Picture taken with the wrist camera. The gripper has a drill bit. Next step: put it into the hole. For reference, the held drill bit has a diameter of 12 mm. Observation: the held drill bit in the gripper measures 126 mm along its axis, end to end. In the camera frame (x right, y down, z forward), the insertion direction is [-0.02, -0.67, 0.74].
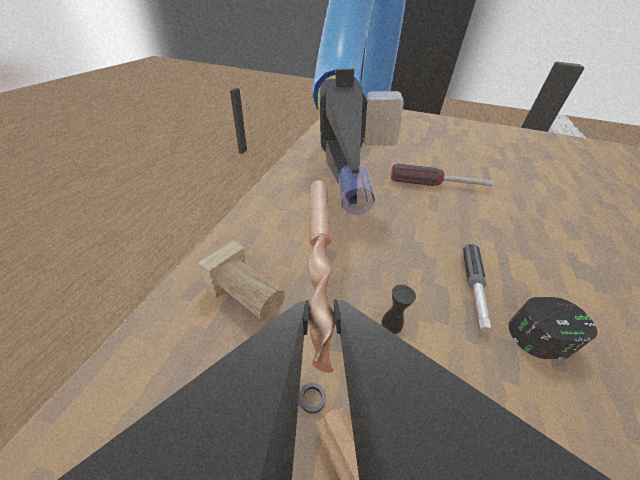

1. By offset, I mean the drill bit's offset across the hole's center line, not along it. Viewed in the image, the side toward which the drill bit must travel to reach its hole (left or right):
Right
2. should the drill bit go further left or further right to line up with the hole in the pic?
further right
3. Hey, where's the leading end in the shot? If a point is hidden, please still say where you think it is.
x=318, y=187
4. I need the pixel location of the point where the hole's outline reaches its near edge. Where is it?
x=357, y=194
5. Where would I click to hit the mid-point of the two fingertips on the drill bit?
x=321, y=305
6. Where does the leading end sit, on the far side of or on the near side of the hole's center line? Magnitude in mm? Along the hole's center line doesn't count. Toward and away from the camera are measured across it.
18 mm to the near side
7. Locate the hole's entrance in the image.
x=358, y=202
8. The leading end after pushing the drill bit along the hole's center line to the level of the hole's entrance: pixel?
x=318, y=185
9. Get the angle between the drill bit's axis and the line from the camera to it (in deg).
32
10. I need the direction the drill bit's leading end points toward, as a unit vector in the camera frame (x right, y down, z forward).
[-0.02, -0.67, 0.74]
